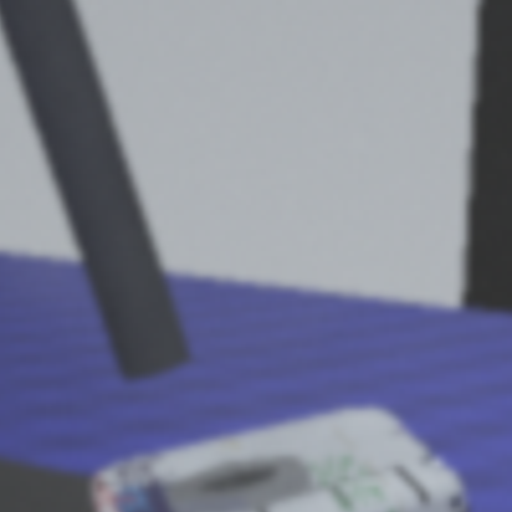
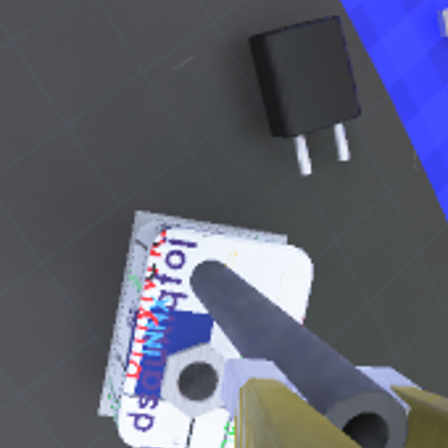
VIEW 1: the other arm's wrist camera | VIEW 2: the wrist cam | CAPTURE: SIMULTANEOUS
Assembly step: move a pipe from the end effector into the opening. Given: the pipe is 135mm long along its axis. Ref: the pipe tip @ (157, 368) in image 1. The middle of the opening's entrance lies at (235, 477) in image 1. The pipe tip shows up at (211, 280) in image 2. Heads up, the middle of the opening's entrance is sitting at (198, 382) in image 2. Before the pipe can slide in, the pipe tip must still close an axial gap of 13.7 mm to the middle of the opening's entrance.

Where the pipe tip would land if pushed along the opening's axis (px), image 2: (200, 273)
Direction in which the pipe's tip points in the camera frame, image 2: [-0.01, -0.03, 1.00]
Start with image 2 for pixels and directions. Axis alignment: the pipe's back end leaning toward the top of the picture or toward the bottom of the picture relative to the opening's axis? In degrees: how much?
0°
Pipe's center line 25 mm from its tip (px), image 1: (108, 224)
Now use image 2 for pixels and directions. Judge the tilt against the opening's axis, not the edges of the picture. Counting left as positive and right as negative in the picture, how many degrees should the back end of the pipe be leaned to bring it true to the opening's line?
-5°
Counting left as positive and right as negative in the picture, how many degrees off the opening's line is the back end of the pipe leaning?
5°
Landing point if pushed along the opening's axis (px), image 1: (176, 445)
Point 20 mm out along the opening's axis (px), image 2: (213, 400)
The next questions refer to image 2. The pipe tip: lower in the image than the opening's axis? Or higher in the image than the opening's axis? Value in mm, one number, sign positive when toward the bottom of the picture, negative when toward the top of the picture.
-36
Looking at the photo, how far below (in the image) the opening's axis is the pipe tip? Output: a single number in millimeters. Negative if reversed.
-36
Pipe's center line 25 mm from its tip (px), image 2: (224, 294)
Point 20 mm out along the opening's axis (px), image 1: (207, 354)
